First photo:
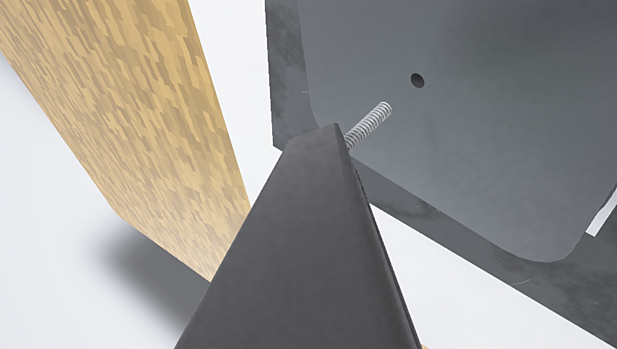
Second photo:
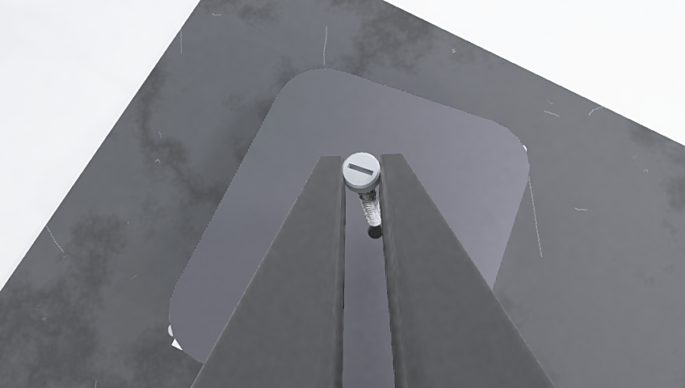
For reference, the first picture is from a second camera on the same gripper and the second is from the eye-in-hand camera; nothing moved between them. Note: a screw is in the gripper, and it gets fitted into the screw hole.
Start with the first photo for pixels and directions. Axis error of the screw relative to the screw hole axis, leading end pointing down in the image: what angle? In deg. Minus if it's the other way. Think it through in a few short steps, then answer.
Leading end at (386, 107)
10 mm back along its center line: (365, 126)
If it were straight, that would be at (365, 124)
The difference has a component of 2.3 px down in the image
At about 3.31 px/mm, that's 2.3 / 3.31 = 0.7 mm
Its back end leans asin(0.7 / 10) = 4° that way, so its leading end points up in the image
Answer: -4
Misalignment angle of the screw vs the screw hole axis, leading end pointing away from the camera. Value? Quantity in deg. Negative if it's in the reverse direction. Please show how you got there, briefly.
If it were straight, the screw would be seen about 52° from end-on
It's seen about 56° from end-on
Its back end leans 56 - 52 = 4° farther from the camera, so its leading end points closer to the camera
Answer: -4
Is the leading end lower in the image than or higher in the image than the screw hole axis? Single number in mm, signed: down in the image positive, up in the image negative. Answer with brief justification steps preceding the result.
Leading end at (386, 107), screw hole at (417, 80)
Gap along the axis ≈ 16.9 mm
Pushed straight in, it lands at (419, 81)
Its miss has a component of 2.0 px down in the image
Scale that way ≈ 3.05 px/mm
Offset = 2.0 / 3.05 = 0.7 mm
Answer: 0.7
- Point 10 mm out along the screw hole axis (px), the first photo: (398, 95)
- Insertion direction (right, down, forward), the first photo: [0.71, -0.57, 0.41]
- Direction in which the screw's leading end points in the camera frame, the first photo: [0.69, -0.64, 0.35]
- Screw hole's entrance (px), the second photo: (375, 231)
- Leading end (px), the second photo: (374, 219)
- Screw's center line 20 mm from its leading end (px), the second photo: (368, 196)
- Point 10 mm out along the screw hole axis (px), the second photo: (375, 223)
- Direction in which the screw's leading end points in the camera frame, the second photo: [0.15, 0.36, 0.92]
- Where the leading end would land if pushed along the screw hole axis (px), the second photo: (374, 233)
